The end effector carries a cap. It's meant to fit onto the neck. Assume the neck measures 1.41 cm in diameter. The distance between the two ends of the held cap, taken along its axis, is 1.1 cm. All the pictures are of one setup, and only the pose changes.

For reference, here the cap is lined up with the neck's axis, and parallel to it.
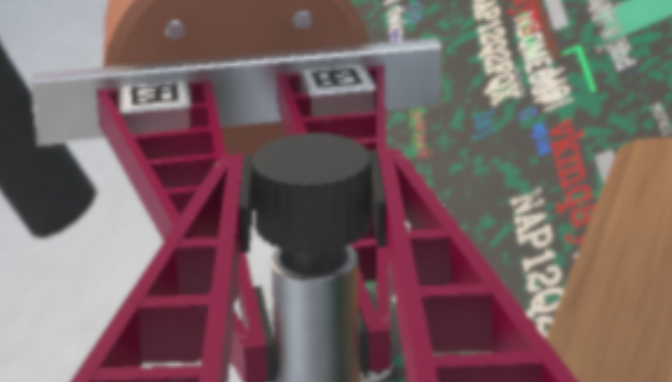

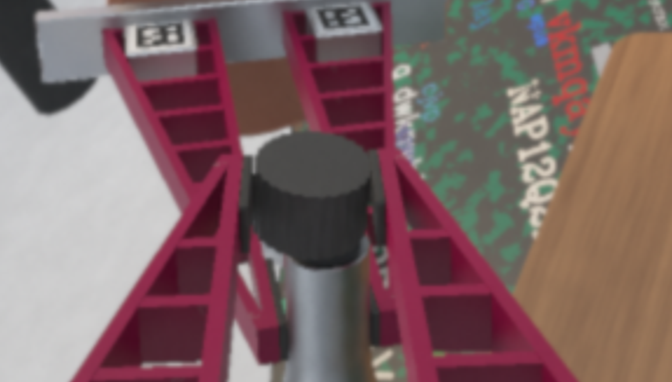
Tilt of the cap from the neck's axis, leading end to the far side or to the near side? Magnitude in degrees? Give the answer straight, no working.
far side, 1°

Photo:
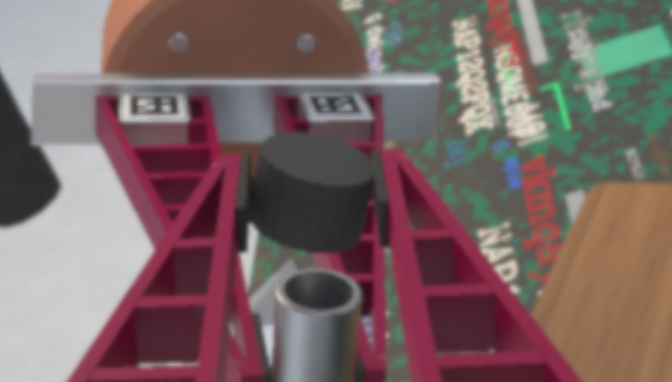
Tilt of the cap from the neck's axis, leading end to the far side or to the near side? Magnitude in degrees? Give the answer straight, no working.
near side, 1°

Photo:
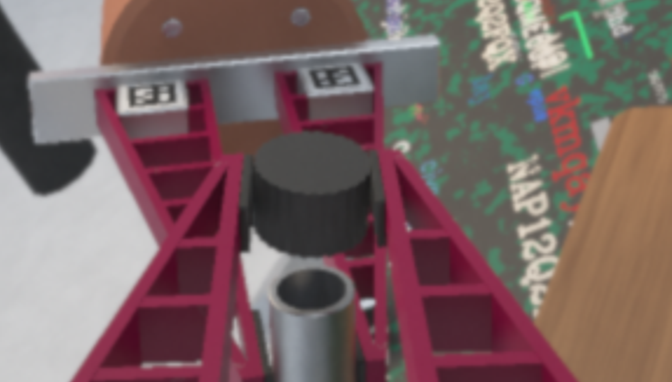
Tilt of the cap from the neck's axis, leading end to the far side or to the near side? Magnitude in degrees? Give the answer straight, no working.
far side, 3°

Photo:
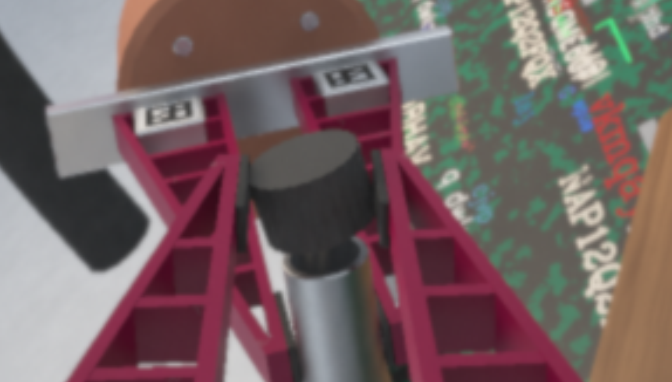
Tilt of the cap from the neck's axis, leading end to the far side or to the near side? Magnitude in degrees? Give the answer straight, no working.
near side, 1°

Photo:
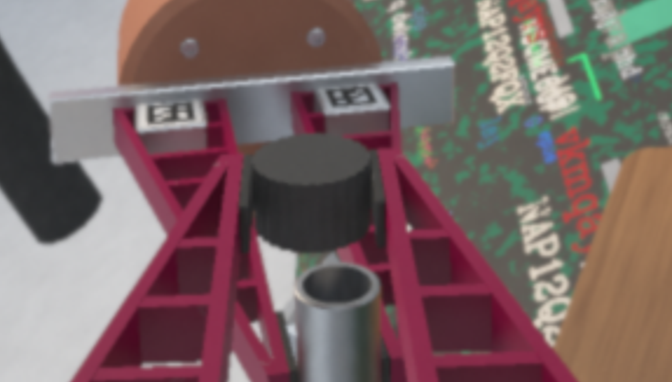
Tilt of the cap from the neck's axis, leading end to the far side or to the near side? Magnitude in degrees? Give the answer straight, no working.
0°

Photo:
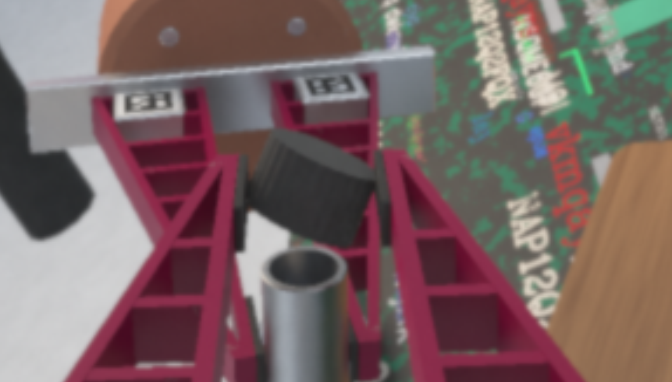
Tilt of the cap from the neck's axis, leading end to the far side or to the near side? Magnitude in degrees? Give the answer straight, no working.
near side, 13°

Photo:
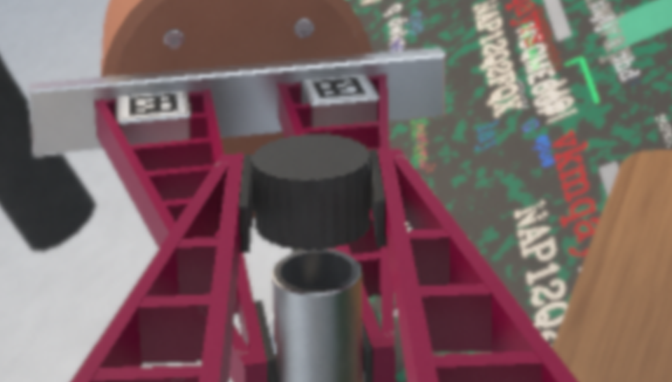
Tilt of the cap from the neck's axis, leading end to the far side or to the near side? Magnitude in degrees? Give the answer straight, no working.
near side, 2°
